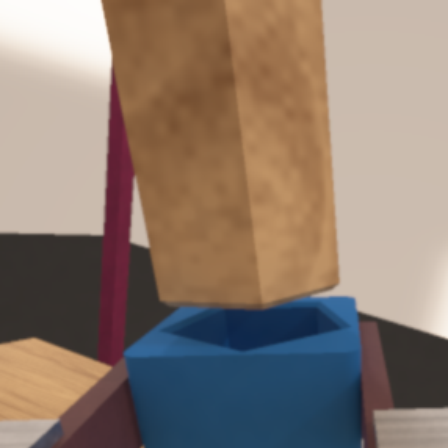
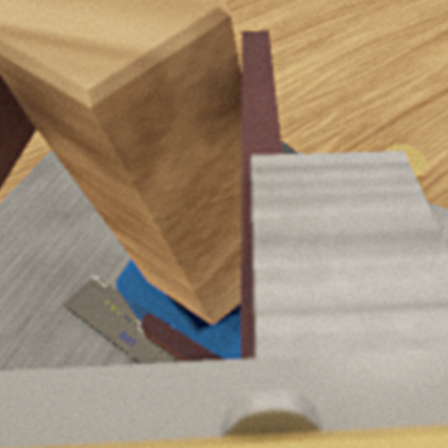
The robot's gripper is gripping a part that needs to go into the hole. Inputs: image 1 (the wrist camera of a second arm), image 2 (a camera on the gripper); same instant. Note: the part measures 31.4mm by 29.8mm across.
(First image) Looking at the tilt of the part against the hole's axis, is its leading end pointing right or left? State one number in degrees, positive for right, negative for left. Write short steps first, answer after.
Leading end at (252, 293)
30 mm back along its center line: (229, 113)
If it were straight, that would be at (234, 112)
The difference has a component of 5.8 px left
At about 6.26 px/mm, that's 5.8 / 6.26 = 0.9 mm
Its rear end leans asin(0.9 / 30) = 2° that way, so its leading end points right
=> 2
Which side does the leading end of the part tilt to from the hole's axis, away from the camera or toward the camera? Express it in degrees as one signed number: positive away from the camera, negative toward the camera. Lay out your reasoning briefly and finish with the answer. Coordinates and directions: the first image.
Leading end at (252, 293)
30 mm back along its center line: (229, 113)
If it were straight, that would be at (234, 112)
The difference has a component of 0.7 px away from the camera
At about 0.77 px/mm, that's 0.7 / 0.77 = 0.9 mm
Its rear end leans asin(0.9 / 30) = 2° that way, so its leading end points toward the camera
=> -2
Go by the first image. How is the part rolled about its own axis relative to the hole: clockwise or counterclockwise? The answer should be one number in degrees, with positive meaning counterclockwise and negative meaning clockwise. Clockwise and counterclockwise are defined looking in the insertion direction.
16
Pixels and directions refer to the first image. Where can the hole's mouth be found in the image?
(260, 320)
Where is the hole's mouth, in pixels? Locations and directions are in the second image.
(217, 262)
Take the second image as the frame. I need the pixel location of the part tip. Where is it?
(213, 258)
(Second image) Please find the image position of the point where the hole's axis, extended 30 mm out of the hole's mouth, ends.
(204, 215)
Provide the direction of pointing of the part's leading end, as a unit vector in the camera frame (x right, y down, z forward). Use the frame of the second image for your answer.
[0.04, 0.51, 0.86]
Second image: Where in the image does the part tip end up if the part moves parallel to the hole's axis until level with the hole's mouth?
(215, 265)
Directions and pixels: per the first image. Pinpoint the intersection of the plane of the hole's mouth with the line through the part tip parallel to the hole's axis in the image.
(255, 320)
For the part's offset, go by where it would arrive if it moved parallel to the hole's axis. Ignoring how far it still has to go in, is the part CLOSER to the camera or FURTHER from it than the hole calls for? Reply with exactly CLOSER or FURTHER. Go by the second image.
CLOSER
